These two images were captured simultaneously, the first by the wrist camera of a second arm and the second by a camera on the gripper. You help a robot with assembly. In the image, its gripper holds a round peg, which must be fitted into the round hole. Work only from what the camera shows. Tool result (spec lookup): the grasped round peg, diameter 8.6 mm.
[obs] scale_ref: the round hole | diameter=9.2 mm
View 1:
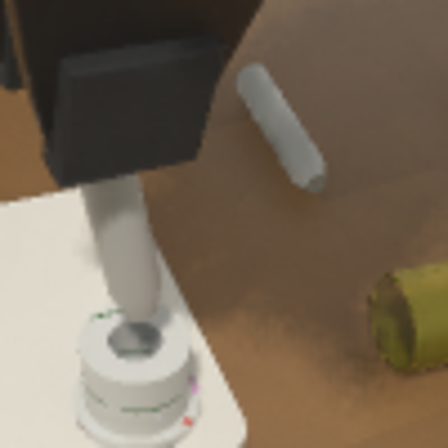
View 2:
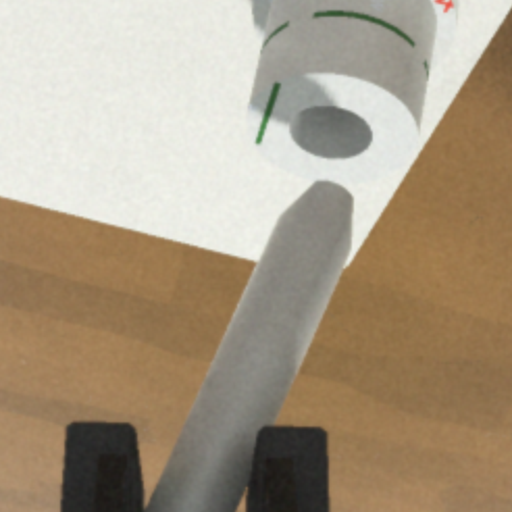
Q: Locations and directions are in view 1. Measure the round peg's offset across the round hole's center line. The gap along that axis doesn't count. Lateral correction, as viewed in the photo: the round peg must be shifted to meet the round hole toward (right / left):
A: Left
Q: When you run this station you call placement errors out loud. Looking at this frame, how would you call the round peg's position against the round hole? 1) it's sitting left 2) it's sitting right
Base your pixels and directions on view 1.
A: 2
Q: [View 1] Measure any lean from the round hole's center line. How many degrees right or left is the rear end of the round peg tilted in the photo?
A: 10° left.
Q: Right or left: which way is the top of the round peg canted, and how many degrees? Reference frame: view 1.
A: Left, 10 degrees
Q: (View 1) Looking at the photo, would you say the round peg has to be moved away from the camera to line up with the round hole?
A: Yes
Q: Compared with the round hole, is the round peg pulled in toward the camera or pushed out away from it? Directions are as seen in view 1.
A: Pulled in
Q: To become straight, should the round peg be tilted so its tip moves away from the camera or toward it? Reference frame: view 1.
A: It should be tilted so its tip moves away from the camera.
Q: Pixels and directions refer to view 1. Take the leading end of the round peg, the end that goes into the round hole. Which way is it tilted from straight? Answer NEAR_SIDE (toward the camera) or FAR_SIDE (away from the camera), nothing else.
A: NEAR_SIDE
